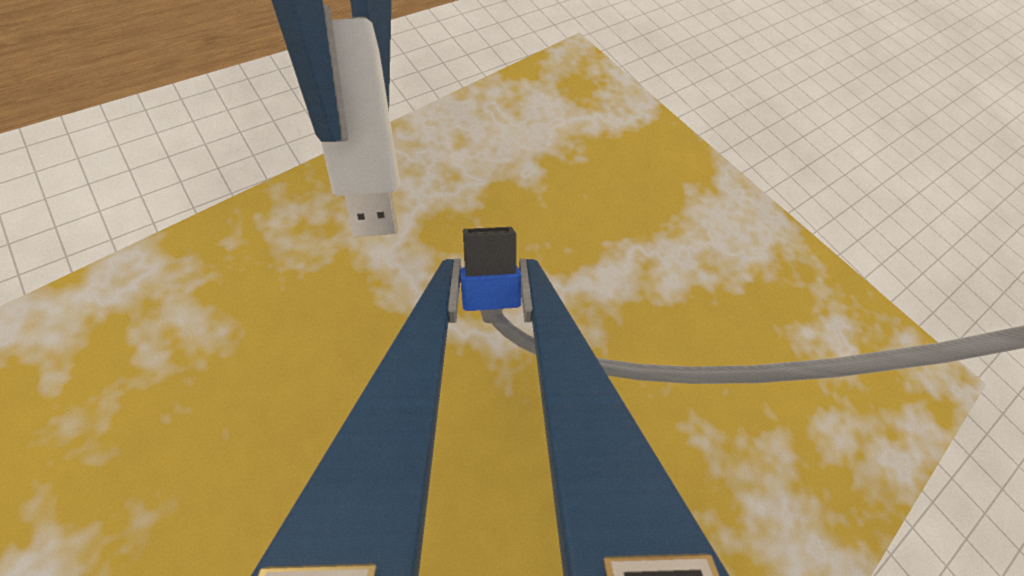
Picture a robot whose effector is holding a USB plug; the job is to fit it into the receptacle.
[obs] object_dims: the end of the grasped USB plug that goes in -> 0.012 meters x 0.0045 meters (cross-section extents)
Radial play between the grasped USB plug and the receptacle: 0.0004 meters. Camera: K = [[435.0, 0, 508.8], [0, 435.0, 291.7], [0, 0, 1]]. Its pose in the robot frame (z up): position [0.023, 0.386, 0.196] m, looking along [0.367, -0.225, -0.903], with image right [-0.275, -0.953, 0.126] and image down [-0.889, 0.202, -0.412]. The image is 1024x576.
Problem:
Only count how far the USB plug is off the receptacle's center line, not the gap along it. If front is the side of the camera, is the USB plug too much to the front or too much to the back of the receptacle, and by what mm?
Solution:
Too much to the front, 4.0 mm.
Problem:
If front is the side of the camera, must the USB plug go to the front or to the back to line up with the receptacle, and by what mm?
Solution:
To the back, 4.0 mm.
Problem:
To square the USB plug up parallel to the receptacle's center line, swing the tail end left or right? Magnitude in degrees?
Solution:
3° right
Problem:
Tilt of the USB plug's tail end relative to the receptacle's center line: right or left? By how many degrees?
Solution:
3° left
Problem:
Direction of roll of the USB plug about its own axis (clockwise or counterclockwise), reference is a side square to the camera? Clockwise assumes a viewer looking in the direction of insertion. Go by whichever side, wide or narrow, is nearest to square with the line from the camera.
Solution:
clockwise
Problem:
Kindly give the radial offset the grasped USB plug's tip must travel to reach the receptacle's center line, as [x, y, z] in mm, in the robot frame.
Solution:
[-1.8, -32.6, -2.4]
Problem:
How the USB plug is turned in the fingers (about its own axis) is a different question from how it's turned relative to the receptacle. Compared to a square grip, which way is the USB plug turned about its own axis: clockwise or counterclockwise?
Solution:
counterclockwise
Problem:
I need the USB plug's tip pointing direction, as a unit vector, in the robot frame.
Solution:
[-0.67, 0.03, -0.74]
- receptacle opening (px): [488, 230]
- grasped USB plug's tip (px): [376, 233]
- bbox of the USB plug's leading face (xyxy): [352, 229, 398, 237]
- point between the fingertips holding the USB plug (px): [356, 139]
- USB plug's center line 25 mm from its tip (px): [358, 140]
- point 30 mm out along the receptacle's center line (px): [485, 124]
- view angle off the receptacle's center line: 76°
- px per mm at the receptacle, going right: 3.3
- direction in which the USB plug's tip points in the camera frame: [0.06, 0.91, 0.42]
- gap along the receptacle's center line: 1.8 mm
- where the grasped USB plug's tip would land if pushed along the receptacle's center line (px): [377, 240]
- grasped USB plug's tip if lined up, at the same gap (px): [488, 224]
